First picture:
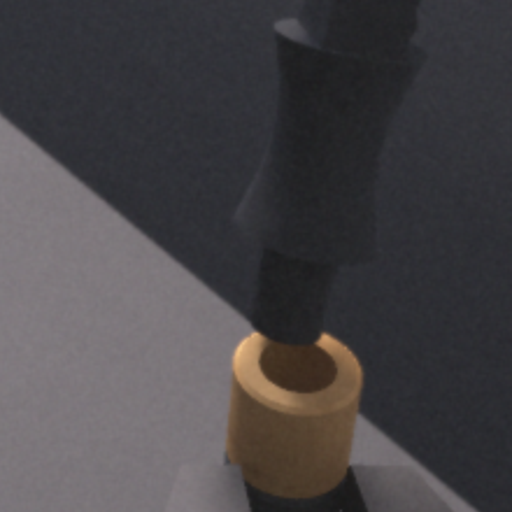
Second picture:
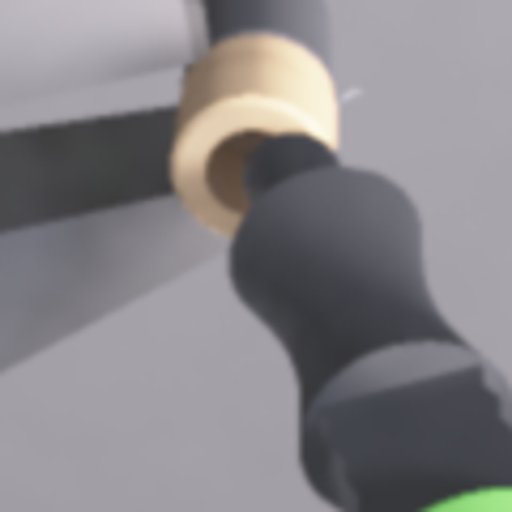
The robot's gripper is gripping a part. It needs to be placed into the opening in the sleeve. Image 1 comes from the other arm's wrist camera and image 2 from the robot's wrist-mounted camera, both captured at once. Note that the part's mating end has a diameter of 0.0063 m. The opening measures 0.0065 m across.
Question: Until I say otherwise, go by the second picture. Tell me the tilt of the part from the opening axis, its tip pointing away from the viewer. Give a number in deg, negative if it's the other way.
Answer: -6
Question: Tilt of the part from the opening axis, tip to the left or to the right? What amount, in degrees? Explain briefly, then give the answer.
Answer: Tip at [289, 169]
30 mm back along its center line: [433, 489]
If it were straight, that would be at [285, 442]
The difference has a component of 150.3 px to the right
At about 19.52 px/mm, that's 150.3 / 19.52 = 7.7 mm
Its back end leans asin(7.7 / 30) = 15° that way, so its tip points to the left
Final answer: 15 deg left
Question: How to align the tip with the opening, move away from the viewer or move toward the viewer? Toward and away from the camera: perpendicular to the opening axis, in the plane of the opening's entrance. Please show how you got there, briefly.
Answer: The second picture: tip at [289, 169], opening at [253, 172]
The first picture: tip at [284, 328], opening at [297, 365]
Let g be the gap along the axis, d the offset away from the second picture's camera, and s the offset to the right in the second picture
s ≈ 2.3 mm
In the second picture it looks -0.4 mm out along the axis: 0.47 g + 0.88 d - 0.01 s = -0.4
In the first picture it looks 2.9 mm out along the axis: 0.74 g + 0.03 d + 0.67 s = 2.9
Solving: g = 1.9 mm, d = -1.4 mm
Final answer: away
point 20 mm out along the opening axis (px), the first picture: [322, 166]
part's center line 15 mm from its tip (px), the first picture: [321, 163]
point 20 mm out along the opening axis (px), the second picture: [246, 338]
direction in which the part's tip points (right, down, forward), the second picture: [-0.14, -0.42, 0.90]
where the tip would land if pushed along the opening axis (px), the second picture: [289, 155]
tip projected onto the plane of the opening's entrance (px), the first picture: [282, 345]
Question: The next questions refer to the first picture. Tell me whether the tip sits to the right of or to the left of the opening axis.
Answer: left
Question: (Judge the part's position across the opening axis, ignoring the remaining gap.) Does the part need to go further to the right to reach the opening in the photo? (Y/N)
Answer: Y
